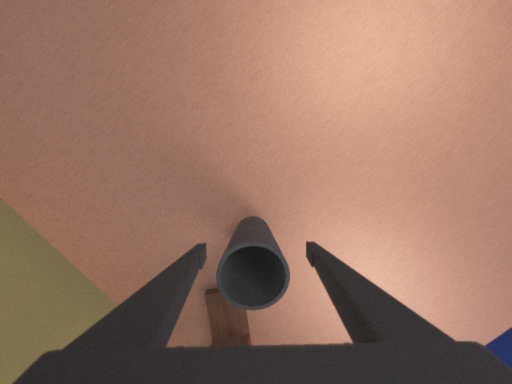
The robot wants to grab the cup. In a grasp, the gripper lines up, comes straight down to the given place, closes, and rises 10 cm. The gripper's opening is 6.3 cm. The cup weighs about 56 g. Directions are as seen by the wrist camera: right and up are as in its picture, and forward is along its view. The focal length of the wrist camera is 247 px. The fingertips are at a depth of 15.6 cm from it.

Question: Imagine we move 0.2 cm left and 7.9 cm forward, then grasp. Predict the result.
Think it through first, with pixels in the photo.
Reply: Open fingertips: [221, 230] and [287, 229]
Their height above the table: 6.8 cm
Way in: clear.
The fingers overlap it by 4.0 cm from their tips.
They meet a corner or a slope.
That's too steep for friction to hold.
Answer: It slips out as the fingers close.

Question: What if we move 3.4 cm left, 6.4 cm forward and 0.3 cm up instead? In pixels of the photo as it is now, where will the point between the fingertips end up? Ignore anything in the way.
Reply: [218, 229]

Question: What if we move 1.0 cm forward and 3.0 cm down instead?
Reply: [256, 290]

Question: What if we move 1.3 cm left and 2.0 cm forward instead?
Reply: [238, 242]

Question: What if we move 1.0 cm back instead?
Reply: [256, 253]

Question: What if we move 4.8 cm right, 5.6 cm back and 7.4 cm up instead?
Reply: [373, 98]

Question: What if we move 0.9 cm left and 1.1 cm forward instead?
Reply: [242, 245]

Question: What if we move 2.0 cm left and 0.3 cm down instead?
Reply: [225, 253]

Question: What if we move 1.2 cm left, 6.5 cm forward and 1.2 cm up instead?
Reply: [243, 218]
